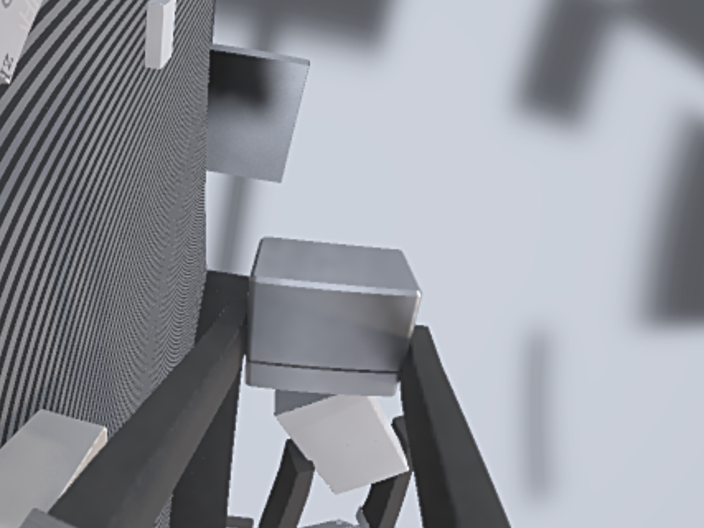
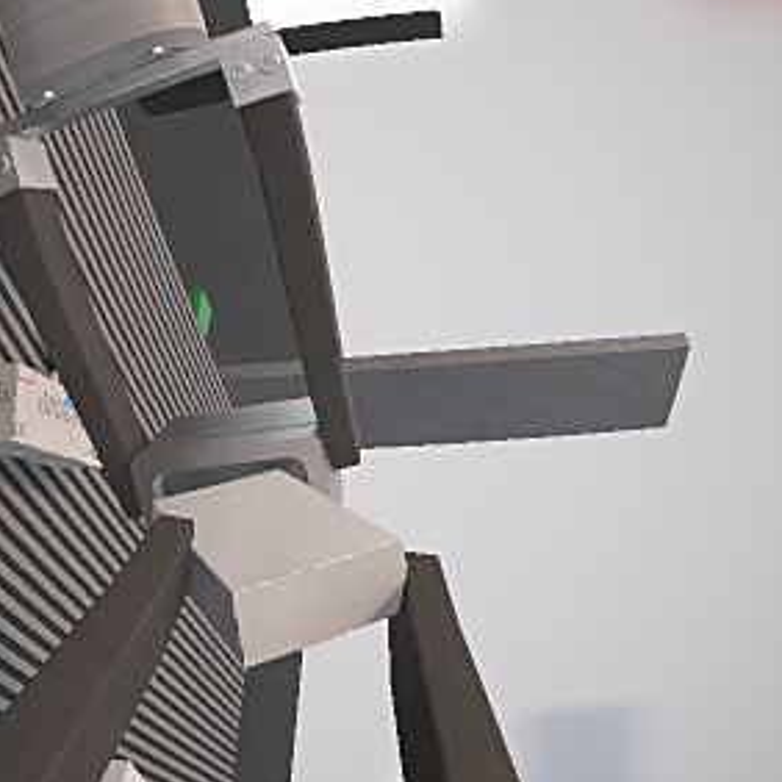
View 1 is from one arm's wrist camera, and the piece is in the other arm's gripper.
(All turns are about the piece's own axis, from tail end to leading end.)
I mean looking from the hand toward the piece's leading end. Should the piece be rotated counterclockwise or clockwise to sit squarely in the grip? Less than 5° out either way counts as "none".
Clockwise
